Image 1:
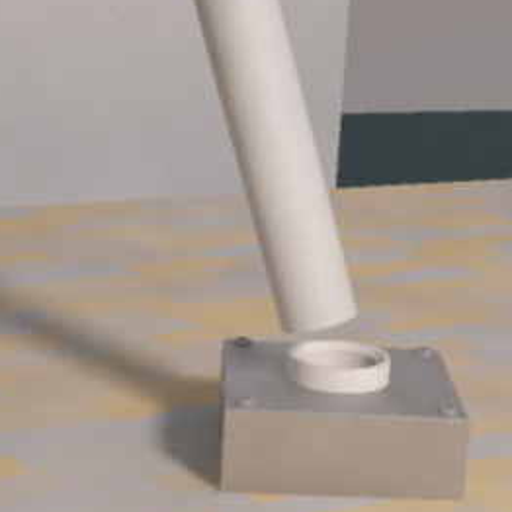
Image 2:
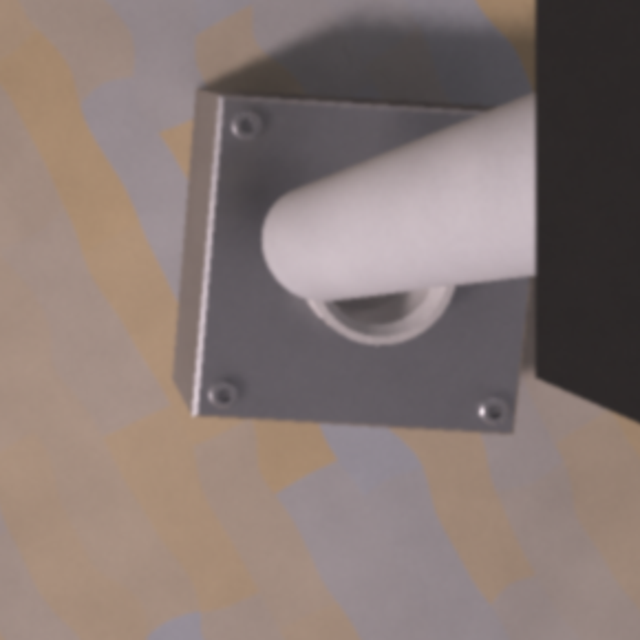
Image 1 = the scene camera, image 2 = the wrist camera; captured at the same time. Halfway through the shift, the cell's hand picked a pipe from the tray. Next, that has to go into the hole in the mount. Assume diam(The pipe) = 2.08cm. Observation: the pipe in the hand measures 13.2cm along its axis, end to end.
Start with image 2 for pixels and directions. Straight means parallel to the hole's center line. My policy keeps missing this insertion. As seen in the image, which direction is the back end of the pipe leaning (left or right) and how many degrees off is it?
Right, 5 degrees

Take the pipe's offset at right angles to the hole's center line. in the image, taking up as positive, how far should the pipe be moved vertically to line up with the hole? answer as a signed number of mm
-8.8 mm

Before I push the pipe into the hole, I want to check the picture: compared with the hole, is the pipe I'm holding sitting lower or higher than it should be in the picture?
higher

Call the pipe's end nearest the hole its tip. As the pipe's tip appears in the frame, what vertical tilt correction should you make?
Tip tilted up

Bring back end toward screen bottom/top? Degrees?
Toward screen bottom, 18°
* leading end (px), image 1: (319, 321)
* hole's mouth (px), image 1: (339, 354)
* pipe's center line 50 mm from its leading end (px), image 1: (272, 138)
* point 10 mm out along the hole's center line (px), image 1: (342, 320)
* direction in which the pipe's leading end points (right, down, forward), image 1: [0.21, 0.93, 0.29]
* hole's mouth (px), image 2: (382, 272)
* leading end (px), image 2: (318, 242)
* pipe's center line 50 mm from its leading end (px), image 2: (466, 204)
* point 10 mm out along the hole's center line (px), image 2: (402, 285)
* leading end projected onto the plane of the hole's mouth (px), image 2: (295, 227)
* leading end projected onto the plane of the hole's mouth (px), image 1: (315, 371)

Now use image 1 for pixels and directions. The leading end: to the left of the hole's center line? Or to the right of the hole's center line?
left

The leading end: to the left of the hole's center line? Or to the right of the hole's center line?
left
